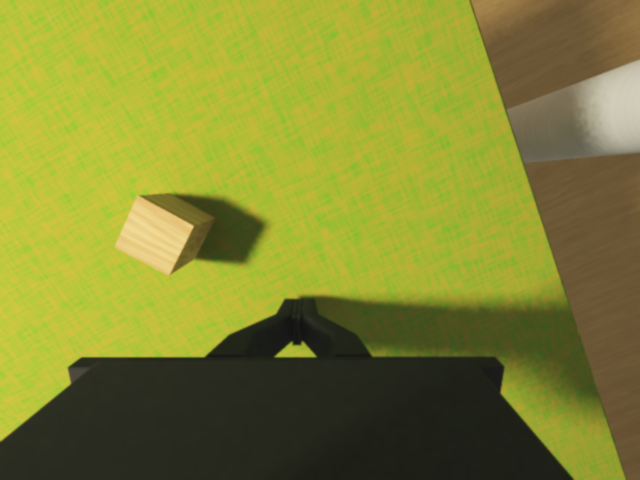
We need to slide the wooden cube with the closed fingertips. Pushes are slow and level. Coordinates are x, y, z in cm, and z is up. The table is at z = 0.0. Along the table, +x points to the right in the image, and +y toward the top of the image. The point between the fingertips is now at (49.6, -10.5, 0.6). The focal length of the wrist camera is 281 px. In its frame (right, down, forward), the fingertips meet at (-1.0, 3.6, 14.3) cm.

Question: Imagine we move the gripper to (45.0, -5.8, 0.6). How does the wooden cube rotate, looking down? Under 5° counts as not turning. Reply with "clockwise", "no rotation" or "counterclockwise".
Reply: counterclockwise

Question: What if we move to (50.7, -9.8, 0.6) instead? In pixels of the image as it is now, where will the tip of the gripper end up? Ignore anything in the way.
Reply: (322, 298)
